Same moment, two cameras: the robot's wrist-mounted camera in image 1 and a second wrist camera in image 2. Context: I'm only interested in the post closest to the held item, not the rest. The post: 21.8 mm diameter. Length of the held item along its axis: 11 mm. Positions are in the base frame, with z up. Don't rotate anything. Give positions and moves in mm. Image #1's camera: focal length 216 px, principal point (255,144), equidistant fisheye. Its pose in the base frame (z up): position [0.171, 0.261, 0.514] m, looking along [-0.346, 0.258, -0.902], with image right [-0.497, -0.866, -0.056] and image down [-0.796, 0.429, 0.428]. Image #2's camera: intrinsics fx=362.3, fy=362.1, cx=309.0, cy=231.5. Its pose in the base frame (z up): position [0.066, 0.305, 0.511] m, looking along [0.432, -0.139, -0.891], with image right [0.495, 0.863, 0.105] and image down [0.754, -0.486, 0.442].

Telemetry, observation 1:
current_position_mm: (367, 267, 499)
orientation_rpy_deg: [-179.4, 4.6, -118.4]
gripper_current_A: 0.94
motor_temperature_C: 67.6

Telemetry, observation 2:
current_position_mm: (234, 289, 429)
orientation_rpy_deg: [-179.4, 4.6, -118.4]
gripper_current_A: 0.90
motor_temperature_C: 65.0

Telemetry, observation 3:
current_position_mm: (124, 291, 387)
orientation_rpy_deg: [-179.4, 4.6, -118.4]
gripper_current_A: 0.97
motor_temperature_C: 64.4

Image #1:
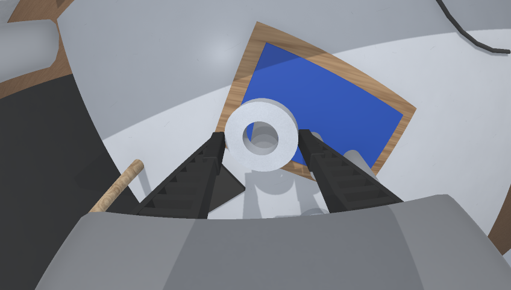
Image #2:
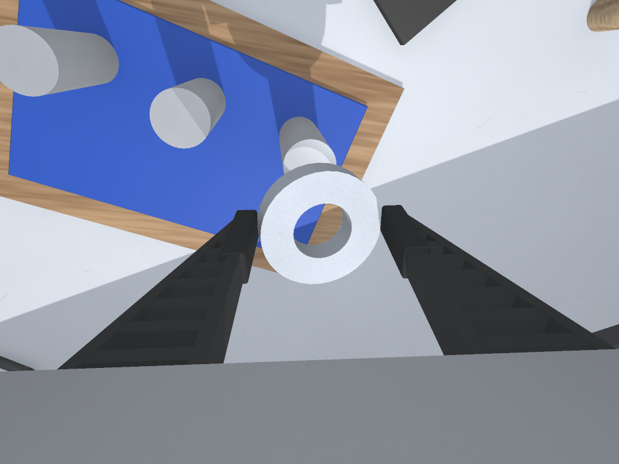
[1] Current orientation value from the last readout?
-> [-179.4, 4.6, -118.4]
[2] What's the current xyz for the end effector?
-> (124, 291, 387)
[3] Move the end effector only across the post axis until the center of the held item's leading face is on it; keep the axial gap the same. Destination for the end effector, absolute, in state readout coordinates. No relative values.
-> (108, 299, 387)
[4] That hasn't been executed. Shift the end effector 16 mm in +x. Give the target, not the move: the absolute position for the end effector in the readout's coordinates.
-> (140, 291, 387)
